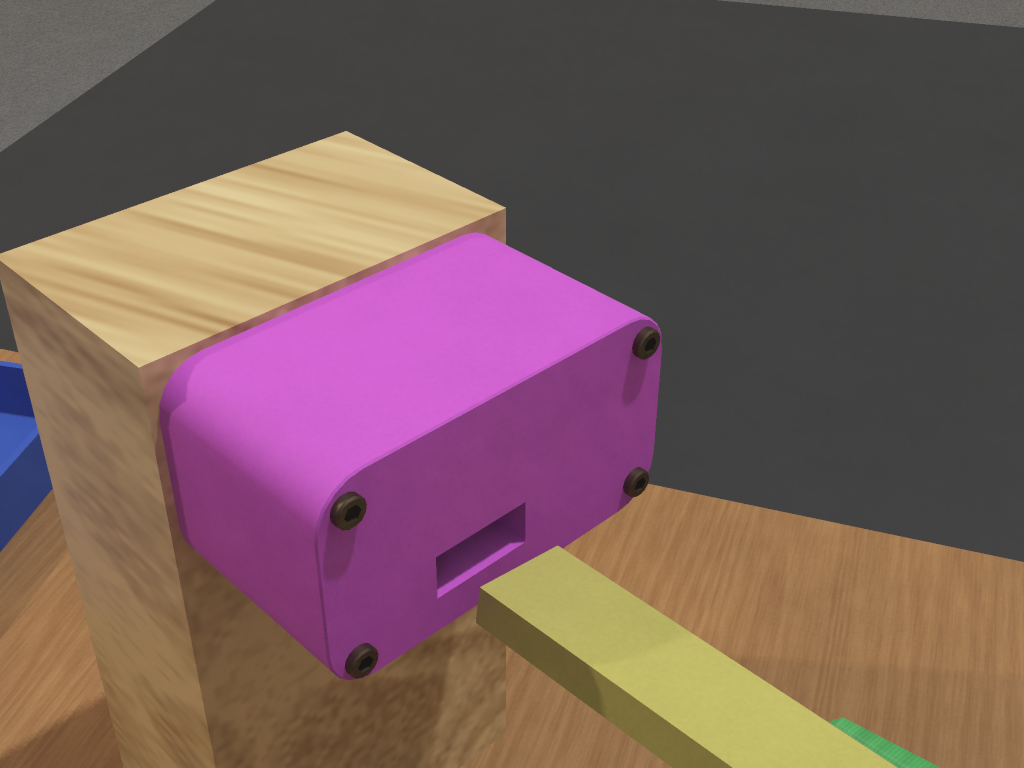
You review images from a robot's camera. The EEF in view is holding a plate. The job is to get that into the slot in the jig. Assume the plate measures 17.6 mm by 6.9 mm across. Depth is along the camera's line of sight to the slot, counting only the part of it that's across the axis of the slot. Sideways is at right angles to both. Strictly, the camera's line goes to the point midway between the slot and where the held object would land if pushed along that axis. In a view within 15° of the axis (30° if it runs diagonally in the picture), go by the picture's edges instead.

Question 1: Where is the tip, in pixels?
(516, 582)

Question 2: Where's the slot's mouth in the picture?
(482, 549)

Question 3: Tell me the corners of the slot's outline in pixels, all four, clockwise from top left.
(435, 557), (525, 501), (525, 542), (437, 598)

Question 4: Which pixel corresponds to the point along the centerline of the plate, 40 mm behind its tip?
(718, 723)

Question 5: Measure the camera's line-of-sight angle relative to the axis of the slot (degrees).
56 deg

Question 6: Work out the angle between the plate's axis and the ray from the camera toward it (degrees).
59 deg

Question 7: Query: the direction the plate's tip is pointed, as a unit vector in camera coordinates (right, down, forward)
[-0.71, -0.40, 0.58]

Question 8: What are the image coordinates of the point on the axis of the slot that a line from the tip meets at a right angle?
(516, 574)

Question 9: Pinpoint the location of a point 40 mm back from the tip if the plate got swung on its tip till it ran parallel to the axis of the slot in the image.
(715, 726)

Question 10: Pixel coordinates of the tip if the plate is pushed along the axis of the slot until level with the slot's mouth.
(482, 558)

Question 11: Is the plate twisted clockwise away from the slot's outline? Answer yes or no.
Yes

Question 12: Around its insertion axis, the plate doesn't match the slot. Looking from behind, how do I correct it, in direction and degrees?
Counter-clockwise by 8°

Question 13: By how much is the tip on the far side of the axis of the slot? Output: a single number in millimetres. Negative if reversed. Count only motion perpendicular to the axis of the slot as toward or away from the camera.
2

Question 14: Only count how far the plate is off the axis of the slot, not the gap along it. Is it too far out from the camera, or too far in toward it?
Too far out from the camera, 2 mm.

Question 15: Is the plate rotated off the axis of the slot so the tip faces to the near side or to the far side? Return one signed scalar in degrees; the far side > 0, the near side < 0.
-1

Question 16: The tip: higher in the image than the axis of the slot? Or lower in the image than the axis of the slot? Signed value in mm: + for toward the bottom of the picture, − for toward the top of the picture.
1

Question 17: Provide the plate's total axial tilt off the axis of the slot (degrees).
1 deg

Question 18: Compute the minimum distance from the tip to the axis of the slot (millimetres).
2 mm
